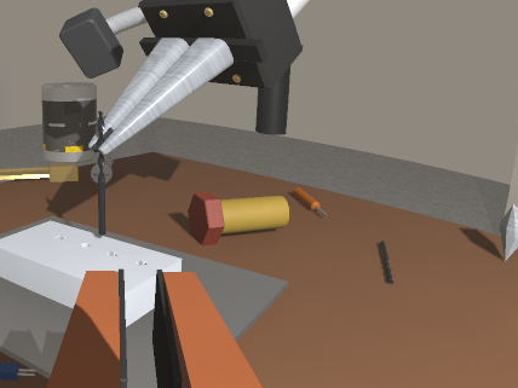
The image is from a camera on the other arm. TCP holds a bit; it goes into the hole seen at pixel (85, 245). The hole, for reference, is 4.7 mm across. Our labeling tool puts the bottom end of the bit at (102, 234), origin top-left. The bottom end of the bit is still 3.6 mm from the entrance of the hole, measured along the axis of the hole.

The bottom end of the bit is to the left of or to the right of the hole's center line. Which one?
Right
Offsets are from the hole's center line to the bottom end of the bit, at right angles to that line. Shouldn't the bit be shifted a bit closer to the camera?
Yes
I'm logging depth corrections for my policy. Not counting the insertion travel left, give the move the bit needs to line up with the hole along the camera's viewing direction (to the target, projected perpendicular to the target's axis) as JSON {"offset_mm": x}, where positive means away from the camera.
{"offset_mm": -6}
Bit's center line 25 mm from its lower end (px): (101, 187)
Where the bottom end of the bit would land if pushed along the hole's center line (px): (102, 240)
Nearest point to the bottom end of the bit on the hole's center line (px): (85, 238)
